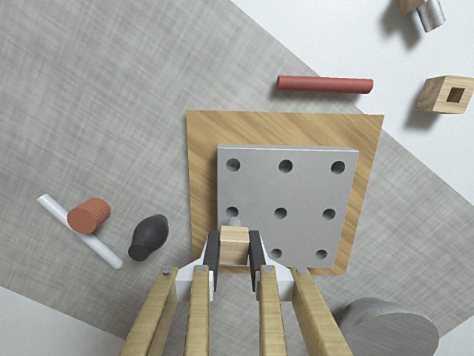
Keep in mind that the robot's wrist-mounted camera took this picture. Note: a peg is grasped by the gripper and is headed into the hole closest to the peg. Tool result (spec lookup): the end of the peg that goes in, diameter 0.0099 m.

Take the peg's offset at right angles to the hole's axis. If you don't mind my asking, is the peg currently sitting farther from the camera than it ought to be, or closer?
farther
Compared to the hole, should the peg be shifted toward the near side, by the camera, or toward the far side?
Toward the near side, 3 mm.
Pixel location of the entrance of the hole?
(232,212)
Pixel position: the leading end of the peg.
(233,222)
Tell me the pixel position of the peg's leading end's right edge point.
(239,222)
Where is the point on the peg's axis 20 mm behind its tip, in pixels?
(233,239)
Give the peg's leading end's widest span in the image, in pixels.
12 px
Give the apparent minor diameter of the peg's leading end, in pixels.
10 px
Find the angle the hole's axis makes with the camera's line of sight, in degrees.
29°
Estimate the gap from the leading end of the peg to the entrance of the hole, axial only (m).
0.009 m
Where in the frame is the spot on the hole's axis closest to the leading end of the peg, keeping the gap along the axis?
(232,218)
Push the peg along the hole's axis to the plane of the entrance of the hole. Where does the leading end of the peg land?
(233,215)
